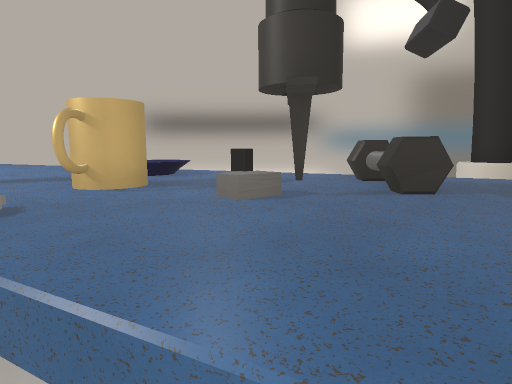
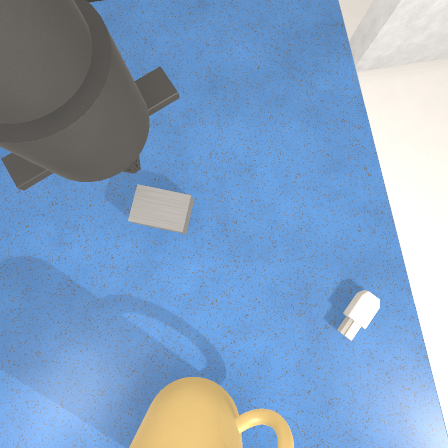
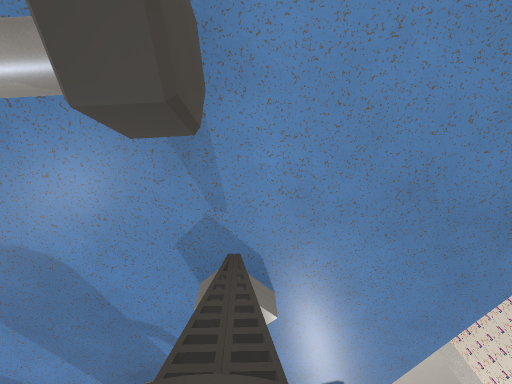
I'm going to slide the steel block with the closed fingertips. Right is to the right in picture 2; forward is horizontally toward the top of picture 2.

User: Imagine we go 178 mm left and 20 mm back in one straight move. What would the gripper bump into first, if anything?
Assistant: The dumbbell
